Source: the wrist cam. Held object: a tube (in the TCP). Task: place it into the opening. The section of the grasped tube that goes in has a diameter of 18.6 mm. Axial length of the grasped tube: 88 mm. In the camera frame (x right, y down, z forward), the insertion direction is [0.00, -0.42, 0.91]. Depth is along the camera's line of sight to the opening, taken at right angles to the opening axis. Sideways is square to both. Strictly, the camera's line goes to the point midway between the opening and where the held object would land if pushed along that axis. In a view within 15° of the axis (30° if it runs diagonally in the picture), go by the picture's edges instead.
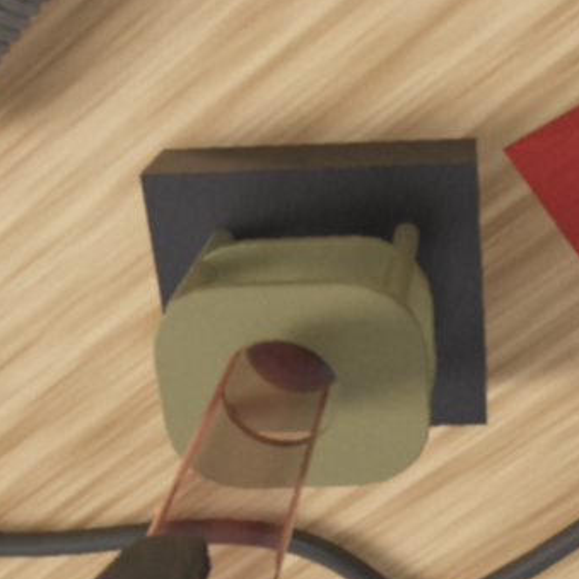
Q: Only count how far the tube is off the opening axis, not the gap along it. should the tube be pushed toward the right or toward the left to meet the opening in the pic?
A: toward the right
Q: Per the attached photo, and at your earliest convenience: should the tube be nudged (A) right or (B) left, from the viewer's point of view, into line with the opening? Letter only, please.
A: A
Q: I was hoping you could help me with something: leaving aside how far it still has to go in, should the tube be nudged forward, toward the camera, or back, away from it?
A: back
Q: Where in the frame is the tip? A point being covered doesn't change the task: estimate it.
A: [276, 384]
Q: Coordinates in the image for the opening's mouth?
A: [281, 395]
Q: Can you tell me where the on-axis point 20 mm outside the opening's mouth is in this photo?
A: [261, 451]
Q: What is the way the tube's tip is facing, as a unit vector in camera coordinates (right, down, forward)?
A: [0.00, -0.42, 0.91]
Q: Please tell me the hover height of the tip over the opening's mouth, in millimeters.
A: 4.3 mm
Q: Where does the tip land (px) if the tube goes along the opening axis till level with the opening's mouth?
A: [280, 373]
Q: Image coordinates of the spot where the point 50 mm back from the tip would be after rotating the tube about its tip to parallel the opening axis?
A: [215, 550]
